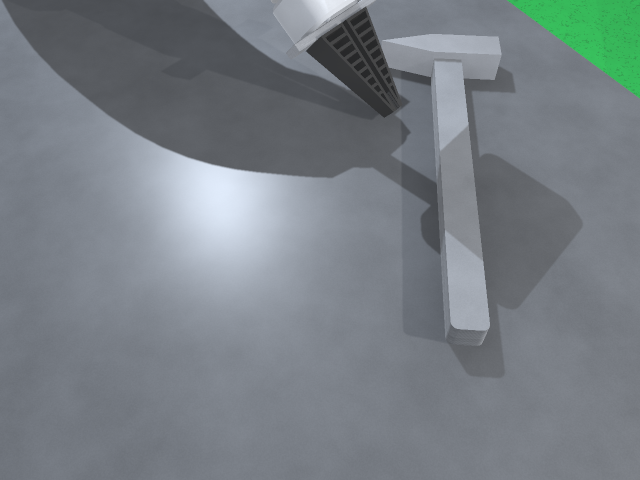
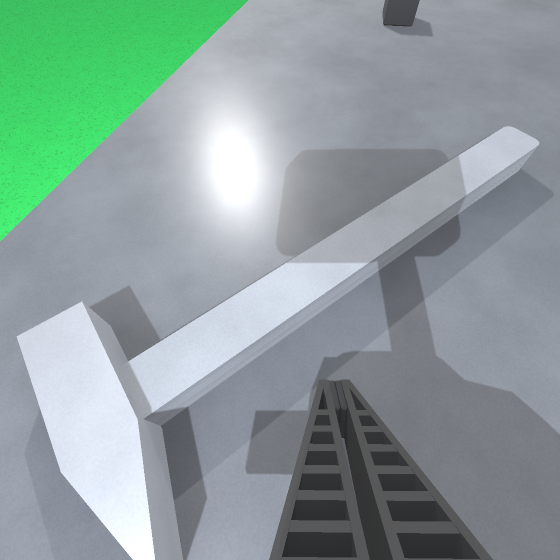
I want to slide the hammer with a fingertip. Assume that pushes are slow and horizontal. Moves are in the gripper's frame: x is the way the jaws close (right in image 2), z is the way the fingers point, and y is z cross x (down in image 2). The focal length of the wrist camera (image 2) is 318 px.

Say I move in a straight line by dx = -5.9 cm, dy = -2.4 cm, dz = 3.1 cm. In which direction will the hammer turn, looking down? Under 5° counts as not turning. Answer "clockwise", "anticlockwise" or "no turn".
anticlockwise
